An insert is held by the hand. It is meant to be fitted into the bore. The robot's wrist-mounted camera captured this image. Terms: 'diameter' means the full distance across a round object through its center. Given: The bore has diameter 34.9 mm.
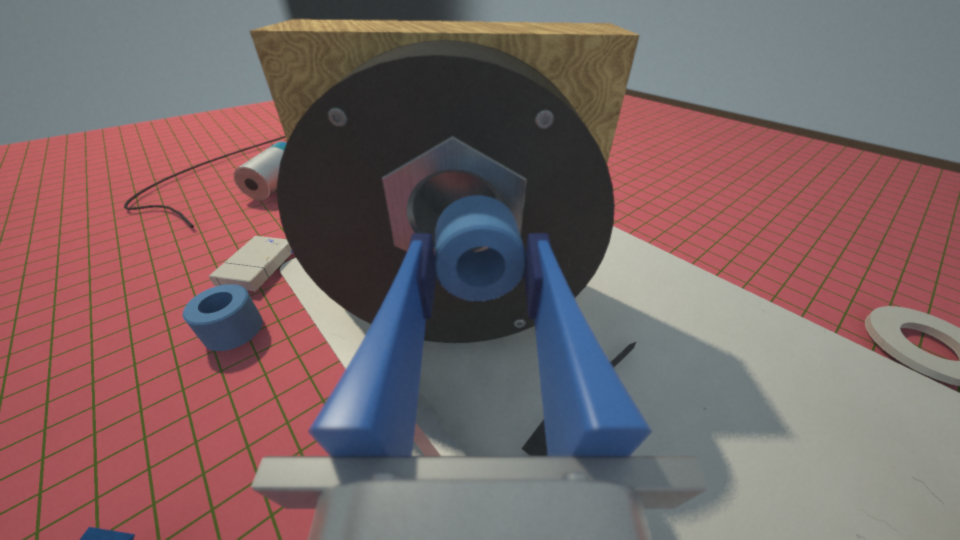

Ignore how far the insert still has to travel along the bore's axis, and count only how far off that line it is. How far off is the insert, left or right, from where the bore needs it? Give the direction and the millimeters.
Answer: 8.6 mm right
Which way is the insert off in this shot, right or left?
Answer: It's off to the right.
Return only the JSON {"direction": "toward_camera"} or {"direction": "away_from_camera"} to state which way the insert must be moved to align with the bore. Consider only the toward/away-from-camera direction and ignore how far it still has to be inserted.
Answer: {"direction": "toward_camera"}
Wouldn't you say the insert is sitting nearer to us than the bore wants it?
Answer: No
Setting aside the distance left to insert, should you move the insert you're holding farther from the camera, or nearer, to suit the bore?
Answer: Nearer
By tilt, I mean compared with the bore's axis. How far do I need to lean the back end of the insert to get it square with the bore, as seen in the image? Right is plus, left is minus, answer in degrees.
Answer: -4°
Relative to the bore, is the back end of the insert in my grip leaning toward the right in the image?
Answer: Yes
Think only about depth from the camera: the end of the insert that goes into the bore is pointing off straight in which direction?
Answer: Away from the camera
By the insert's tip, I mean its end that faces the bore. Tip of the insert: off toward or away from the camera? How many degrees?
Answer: Away, 4°
